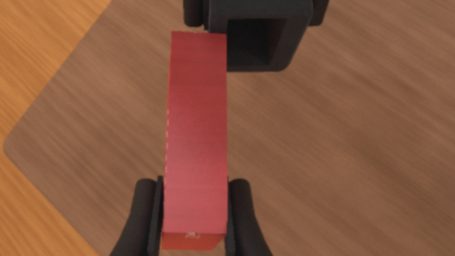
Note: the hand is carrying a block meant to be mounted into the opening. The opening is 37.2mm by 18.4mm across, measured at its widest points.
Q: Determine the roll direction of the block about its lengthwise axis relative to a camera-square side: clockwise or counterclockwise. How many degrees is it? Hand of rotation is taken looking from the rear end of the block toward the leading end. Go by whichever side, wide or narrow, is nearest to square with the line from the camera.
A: clockwise, 4 deg
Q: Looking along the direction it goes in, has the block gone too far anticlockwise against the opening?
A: No
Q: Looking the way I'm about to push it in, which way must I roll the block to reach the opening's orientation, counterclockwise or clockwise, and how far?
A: Counterclockwise, 5°.
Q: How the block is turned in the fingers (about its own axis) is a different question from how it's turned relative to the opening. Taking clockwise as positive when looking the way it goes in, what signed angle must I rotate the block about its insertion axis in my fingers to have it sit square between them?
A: -5°
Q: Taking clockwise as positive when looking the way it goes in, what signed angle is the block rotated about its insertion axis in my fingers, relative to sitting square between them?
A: 5°
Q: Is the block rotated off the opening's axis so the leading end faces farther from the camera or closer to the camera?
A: farther
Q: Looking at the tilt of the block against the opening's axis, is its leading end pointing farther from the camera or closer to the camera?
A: farther
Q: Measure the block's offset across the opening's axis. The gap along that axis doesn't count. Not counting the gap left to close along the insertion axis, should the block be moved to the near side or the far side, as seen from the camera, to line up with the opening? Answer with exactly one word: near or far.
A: near
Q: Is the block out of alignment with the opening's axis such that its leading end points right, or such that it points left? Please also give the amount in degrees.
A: right, 1 deg
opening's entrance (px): (251,44)
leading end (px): (194,60)
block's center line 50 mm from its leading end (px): (191,197)
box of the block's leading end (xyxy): [168, 30, 226, 84]
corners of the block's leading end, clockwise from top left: (171,30), (226,33), (213,84), (168,82)
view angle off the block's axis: 60 deg
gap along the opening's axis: 2.9 mm
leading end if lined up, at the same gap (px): (251,52)
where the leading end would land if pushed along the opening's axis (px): (194,52)
